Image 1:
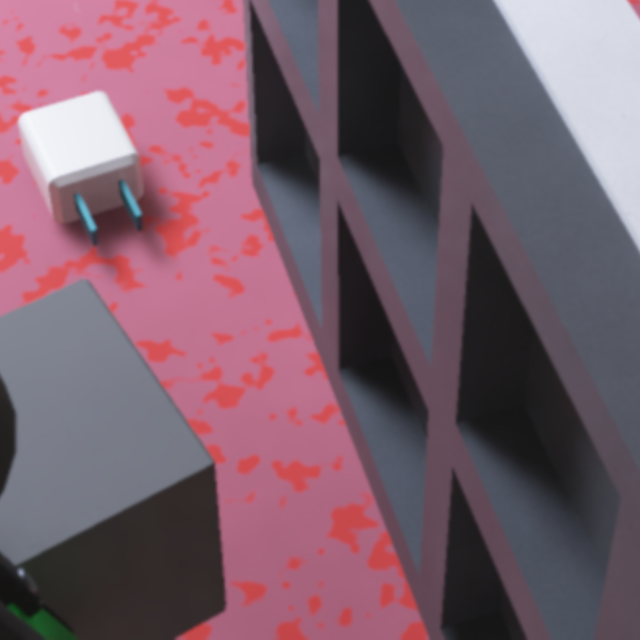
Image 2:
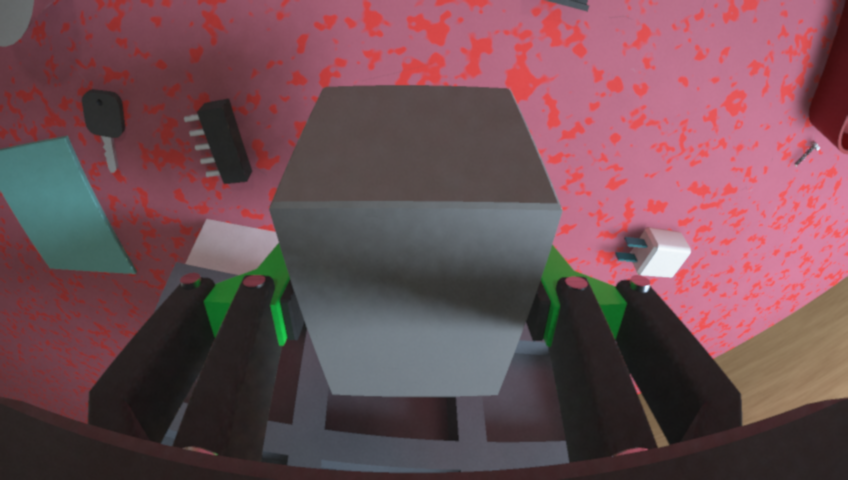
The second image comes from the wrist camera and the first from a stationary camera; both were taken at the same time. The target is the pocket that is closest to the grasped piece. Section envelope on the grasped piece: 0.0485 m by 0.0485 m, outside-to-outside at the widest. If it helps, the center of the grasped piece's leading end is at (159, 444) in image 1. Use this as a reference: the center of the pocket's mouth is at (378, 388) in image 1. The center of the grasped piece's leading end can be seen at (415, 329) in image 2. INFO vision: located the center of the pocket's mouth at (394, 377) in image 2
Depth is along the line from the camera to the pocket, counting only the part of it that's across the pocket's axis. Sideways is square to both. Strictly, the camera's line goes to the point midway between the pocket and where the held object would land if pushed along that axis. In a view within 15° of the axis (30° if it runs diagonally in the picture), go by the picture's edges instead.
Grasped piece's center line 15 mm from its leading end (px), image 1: (86, 480)
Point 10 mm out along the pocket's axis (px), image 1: (329, 401)
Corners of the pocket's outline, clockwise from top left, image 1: (337, 200), (428, 410), (419, 575), (338, 370)
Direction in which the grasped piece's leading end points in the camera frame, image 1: [0.83, -0.37, 0.41]
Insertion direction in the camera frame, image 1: [0.95, -0.21, 0.25]
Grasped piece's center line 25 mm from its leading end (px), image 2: (415, 280)
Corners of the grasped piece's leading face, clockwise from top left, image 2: (350, 274), (479, 275), (494, 393), (335, 393)
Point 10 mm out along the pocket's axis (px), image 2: (400, 366)
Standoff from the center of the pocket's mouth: 44.3 mm
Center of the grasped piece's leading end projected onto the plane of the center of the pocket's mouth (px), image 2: (387, 386)
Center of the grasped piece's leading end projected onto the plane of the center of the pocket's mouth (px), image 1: (383, 385)
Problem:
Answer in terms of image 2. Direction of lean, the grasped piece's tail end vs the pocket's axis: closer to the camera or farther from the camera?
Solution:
Closer
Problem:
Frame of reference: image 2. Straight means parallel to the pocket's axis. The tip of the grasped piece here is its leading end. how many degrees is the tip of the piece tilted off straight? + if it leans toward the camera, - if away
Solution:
-5°
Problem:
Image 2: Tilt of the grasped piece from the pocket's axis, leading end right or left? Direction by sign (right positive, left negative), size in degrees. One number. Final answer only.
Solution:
14
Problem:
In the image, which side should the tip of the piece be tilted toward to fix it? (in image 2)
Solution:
Left
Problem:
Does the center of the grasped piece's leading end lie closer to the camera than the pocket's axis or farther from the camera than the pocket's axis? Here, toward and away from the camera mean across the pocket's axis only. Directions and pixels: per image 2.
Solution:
Closer
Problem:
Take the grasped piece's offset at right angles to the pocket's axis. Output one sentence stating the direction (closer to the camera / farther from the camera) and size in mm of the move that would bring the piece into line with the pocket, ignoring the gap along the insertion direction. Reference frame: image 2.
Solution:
Move it 5.2 mm farther from the camera.
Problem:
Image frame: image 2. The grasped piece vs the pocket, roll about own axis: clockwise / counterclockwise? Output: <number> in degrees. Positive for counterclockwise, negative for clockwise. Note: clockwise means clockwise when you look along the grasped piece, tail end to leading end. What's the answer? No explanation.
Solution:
-1
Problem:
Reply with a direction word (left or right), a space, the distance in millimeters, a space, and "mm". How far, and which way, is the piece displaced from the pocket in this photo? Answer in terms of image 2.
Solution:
left 1.0 mm
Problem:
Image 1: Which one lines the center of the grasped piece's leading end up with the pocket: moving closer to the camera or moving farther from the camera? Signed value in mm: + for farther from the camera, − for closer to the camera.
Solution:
5.3
